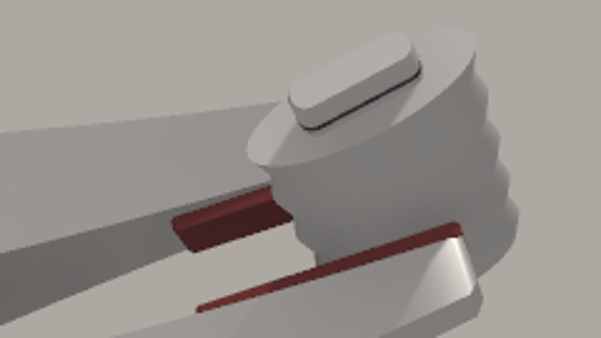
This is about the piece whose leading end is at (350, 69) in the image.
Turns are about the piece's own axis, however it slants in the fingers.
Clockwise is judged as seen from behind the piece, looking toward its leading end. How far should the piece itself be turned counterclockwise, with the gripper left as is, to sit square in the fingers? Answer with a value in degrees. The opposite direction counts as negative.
+10
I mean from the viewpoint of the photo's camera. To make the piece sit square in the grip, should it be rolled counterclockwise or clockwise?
Clockwise
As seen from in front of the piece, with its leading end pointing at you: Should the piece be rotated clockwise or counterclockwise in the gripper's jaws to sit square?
Clockwise
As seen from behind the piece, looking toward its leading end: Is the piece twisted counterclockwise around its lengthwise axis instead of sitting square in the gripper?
No
